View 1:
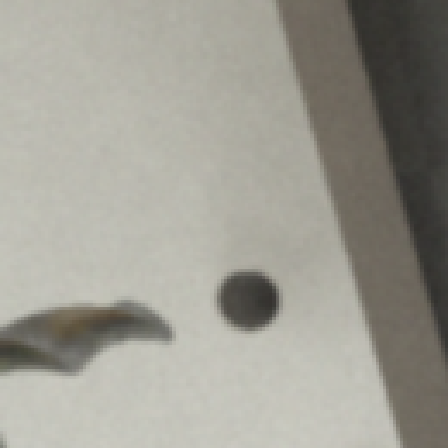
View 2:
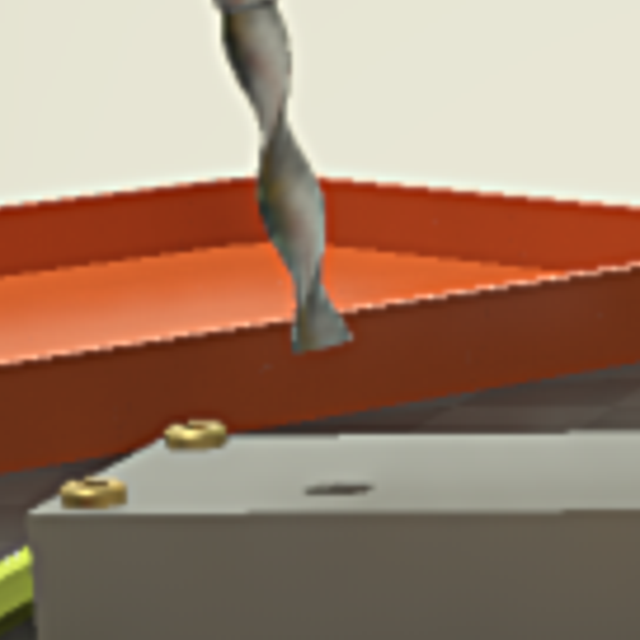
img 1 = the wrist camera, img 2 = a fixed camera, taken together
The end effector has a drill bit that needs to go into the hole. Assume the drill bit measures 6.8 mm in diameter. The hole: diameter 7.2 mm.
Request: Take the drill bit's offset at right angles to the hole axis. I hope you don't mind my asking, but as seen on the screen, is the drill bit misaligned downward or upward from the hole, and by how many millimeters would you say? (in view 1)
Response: Downward, 2 mm
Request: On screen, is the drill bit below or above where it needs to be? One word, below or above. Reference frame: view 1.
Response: below
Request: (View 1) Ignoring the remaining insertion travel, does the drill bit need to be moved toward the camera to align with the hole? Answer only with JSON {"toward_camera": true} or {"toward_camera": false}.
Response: {"toward_camera": true}
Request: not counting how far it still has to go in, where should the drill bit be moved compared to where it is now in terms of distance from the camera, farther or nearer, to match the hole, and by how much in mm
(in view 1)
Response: nearer, 2 mm
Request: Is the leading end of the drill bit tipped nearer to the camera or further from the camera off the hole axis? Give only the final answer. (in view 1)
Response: Further
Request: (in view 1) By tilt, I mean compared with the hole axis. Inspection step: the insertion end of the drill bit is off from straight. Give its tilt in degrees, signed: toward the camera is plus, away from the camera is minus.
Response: -3°
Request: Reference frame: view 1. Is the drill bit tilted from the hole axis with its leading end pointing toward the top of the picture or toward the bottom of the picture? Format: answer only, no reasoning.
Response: Up
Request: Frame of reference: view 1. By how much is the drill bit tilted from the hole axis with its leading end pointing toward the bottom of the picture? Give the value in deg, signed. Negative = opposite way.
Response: -7
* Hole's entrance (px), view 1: [246, 300]
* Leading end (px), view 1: [145, 321]
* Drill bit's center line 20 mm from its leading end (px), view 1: [14, 354]
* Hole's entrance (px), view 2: [340, 488]
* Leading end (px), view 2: [321, 346]
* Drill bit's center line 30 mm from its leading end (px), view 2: [260, 62]
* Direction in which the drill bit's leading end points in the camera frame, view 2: [0.17, 0.95, 0.27]
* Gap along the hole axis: 15 mm
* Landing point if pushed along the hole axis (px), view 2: [332, 484]
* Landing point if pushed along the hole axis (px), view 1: [229, 318]
